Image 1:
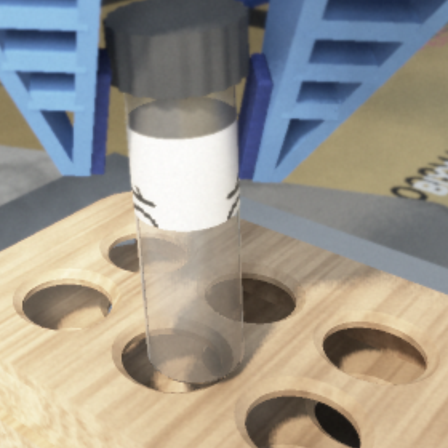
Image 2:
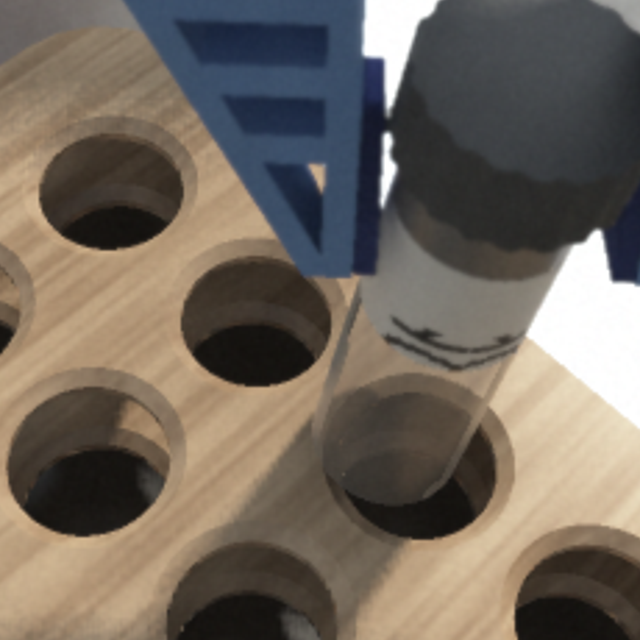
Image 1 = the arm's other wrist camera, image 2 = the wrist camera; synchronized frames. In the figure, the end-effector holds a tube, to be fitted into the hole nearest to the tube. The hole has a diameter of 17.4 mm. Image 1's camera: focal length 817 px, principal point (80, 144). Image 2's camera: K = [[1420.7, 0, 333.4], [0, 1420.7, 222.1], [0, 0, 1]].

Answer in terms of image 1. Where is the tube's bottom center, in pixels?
(195, 354)
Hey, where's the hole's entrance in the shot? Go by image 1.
(171, 352)
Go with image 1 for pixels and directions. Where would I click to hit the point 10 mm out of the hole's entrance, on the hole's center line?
(173, 303)
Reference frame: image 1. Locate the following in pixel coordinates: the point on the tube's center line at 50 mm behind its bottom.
(178, 79)
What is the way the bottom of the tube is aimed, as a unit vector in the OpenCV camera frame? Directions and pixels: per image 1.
[0.11, 0.90, 0.42]
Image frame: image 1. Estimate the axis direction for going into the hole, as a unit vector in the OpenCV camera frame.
[0.02, 0.92, 0.40]
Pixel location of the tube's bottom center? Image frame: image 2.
(384, 439)
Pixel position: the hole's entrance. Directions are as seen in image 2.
(419, 458)
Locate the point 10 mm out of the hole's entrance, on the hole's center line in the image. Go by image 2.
(431, 416)
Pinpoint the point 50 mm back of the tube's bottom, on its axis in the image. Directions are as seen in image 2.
(507, 155)
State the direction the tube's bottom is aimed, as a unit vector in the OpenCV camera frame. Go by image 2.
[-0.17, 0.57, 0.80]
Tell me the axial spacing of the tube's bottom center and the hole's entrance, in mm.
0.8 mm
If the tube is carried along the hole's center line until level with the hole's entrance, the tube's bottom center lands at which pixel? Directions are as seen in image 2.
(383, 442)
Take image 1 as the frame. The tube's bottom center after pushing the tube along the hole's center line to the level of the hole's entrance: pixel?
(195, 358)
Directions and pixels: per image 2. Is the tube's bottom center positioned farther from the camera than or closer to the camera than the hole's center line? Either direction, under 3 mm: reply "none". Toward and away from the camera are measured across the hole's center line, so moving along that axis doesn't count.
none
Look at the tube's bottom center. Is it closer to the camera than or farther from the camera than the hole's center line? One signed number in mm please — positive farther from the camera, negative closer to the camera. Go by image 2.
0.7
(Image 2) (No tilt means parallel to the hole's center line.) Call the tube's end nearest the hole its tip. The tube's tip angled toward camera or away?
toward
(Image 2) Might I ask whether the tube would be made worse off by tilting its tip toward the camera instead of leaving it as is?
Yes
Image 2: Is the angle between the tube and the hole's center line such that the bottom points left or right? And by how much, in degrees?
left, 5 degrees
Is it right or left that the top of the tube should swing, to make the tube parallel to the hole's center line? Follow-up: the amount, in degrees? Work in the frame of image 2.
left, 5 degrees
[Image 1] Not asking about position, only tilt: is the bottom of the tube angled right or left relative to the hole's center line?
right
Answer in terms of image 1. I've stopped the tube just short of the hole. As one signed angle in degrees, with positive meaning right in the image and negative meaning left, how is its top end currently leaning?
-5°
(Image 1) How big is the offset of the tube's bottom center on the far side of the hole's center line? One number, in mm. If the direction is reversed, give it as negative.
-1.2
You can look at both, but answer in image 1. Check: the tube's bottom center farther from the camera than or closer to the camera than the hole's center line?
closer
